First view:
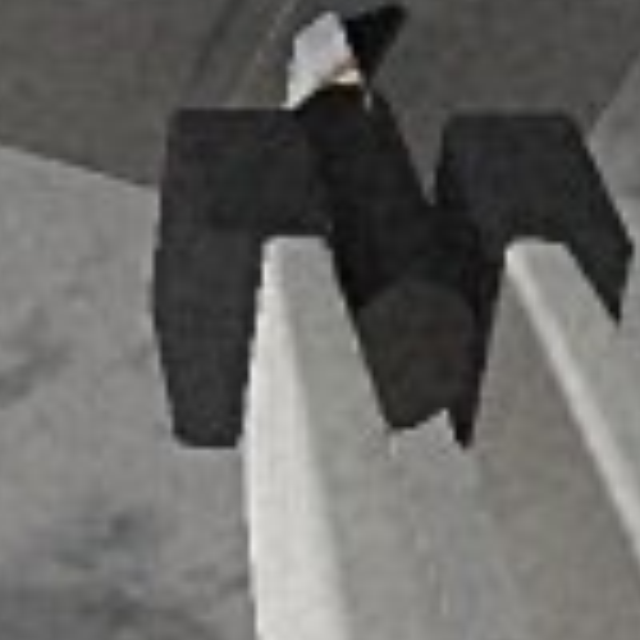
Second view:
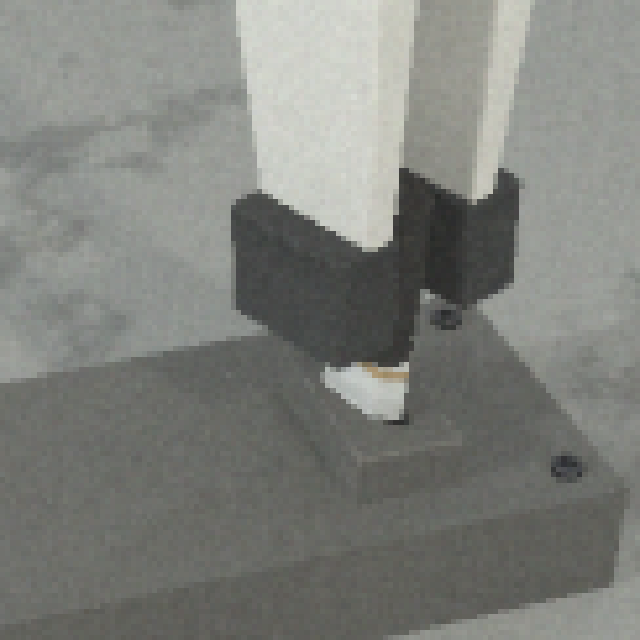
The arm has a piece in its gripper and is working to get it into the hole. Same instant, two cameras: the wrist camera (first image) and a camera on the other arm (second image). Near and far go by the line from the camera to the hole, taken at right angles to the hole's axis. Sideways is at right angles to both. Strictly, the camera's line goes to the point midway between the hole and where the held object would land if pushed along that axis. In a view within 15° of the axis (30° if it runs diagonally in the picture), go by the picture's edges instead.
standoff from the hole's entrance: 0.4 mm
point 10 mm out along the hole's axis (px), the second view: (377, 323)
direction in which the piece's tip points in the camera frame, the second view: [-0.03, 0.77, 0.64]
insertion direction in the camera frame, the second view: [0.01, 0.77, 0.63]
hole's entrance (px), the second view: (372, 392)
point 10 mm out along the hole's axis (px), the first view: (368, 160)
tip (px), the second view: (355, 396)
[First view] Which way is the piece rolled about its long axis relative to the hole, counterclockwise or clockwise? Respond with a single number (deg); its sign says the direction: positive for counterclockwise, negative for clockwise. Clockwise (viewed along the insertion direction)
20
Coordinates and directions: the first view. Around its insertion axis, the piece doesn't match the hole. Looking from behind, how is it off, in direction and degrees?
Counter-clockwise by 20°
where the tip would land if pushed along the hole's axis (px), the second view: (355, 399)
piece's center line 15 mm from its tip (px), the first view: (353, 212)
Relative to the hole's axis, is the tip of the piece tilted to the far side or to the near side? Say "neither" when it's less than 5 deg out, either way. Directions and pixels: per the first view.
neither
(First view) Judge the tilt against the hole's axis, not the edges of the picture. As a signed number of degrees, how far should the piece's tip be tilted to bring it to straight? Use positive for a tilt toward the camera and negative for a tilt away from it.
-3°
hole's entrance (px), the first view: (339, 77)
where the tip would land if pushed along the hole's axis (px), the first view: (305, 75)
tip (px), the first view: (306, 78)
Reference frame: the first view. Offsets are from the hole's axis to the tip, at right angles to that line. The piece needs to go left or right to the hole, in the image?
Right
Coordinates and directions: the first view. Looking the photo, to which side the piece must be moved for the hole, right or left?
Right
